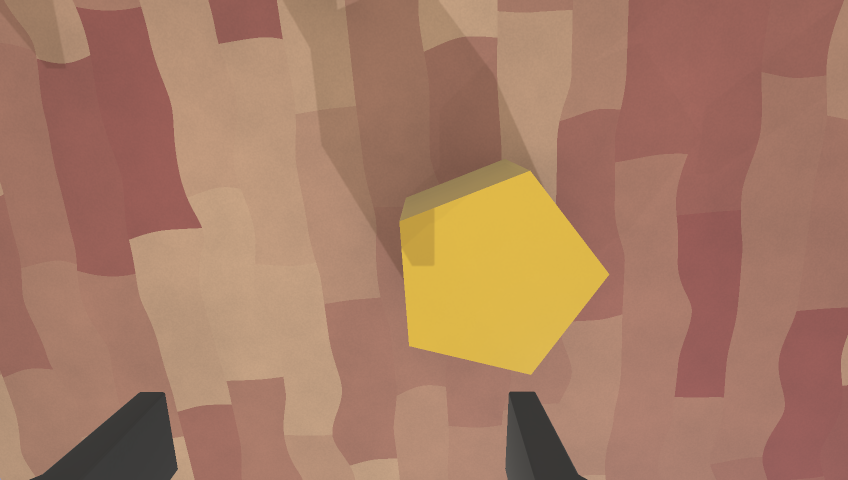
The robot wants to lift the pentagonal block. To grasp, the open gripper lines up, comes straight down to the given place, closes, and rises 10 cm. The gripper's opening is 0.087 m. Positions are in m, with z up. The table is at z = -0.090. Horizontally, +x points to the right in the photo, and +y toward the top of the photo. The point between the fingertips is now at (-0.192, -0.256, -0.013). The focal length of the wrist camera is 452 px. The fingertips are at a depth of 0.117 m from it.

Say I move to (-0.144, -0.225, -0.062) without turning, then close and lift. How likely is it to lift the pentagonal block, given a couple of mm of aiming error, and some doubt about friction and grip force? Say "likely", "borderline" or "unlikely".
likely

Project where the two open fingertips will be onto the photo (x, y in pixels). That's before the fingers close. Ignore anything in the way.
(373, 260) and (625, 259)

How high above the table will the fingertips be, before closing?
0.028 m

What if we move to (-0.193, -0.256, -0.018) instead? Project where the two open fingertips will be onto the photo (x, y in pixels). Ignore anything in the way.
(180, 420) and (502, 419)

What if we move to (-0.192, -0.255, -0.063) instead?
(246, 340) and (483, 339)

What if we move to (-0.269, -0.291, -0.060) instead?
(50, 427) and (278, 427)

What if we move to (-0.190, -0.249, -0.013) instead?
(176, 409) and (516, 408)

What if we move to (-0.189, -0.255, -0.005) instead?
(165, 450) and (527, 450)

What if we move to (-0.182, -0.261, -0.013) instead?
(211, 448) and (543, 448)
